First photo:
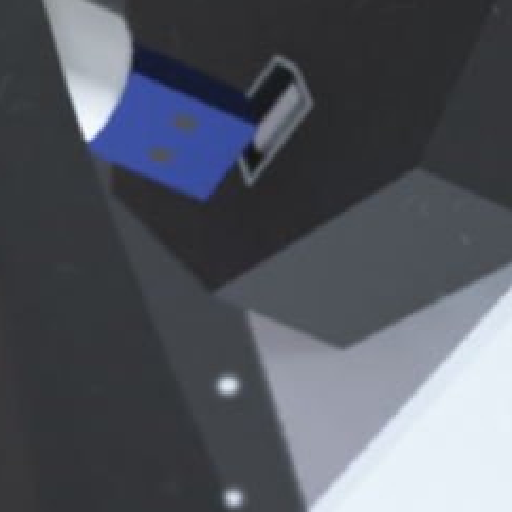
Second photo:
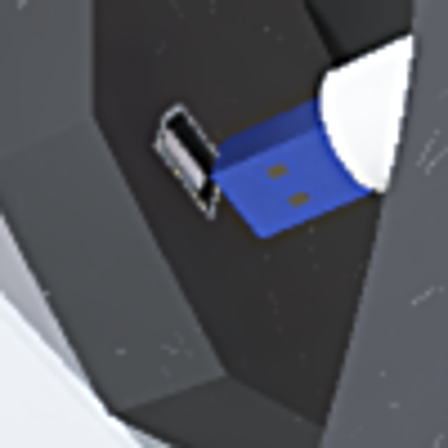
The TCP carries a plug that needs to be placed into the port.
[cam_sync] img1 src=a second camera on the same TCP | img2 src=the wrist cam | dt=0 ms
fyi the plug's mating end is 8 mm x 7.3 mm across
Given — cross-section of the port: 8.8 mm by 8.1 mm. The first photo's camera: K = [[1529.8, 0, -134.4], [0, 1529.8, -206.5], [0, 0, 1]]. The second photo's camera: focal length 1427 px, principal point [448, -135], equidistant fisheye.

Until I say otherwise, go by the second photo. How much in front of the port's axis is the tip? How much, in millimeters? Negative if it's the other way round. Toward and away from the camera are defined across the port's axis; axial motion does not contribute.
6.6
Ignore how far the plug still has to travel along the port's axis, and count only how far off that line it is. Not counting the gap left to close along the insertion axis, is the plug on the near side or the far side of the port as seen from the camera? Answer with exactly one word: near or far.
near
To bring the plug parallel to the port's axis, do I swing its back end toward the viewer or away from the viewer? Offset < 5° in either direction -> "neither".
neither
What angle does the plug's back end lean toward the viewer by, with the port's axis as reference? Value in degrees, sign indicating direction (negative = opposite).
0
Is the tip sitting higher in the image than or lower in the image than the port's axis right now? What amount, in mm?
lower, 4.2 mm
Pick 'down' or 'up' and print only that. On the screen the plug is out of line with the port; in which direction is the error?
down
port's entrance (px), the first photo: [268, 113]
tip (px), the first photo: [224, 137]
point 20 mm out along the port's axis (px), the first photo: [70, 23]
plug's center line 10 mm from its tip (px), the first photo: [119, 91]
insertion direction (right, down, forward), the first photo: [0.89, 0.42, 0.19]
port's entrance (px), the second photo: [191, 156]
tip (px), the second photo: [239, 183]
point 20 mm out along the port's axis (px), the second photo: [370, 76]
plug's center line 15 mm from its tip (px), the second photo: [382, 120]
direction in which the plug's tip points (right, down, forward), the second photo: [-0.87, 0.44, 0.21]
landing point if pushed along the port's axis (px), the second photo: [179, 208]
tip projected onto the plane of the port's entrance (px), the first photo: [292, 167]
